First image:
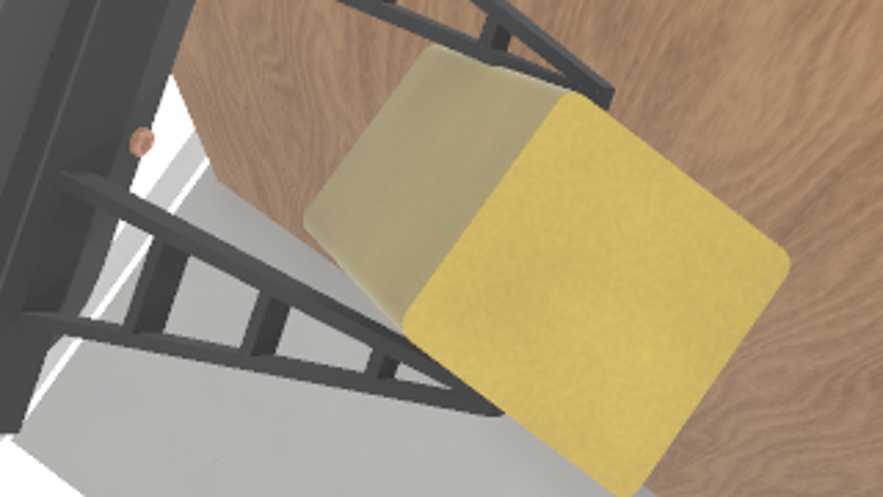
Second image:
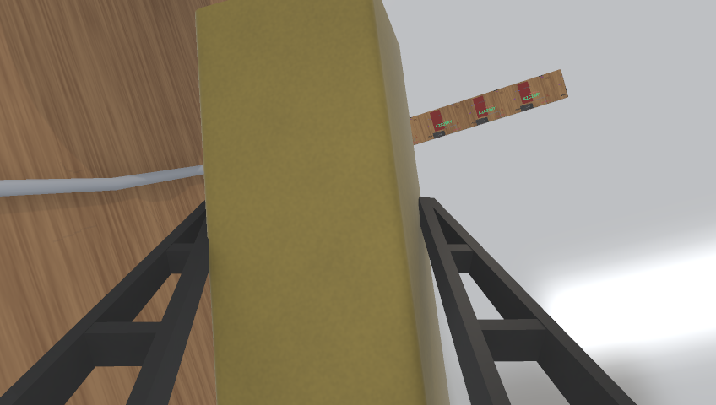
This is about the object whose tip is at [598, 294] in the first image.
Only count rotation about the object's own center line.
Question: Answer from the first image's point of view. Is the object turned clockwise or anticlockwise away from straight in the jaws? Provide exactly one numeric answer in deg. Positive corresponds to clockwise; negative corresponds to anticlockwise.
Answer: 19
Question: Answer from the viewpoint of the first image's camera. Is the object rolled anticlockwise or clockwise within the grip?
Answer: Clockwise
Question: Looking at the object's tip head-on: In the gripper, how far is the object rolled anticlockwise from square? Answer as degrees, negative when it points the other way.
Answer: -19
